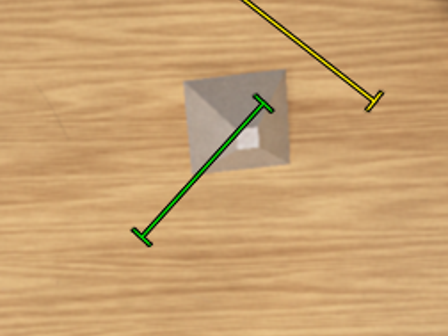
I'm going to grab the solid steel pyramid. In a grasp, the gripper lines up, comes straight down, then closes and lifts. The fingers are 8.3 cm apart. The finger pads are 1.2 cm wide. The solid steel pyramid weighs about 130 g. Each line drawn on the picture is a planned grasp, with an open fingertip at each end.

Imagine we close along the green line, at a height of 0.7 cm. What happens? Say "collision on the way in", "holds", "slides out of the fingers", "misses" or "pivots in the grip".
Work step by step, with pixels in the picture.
Open fingertips: (141, 237) and (263, 103)
Way in: a finger hits the solid steel pyramid at (267, 106).
Answer: collision on the way in
